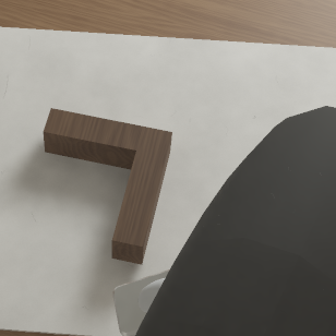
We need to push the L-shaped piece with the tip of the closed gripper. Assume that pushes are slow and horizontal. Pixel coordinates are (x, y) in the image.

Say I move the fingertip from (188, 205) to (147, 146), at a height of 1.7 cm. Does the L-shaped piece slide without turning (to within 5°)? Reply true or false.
false
